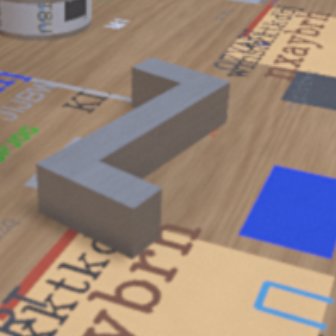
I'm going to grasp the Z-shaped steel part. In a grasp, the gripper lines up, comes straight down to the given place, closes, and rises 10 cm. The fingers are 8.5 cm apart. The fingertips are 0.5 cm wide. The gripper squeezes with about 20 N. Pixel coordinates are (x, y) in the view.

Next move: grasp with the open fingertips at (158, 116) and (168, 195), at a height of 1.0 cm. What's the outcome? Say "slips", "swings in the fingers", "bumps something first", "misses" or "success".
swings in the fingers
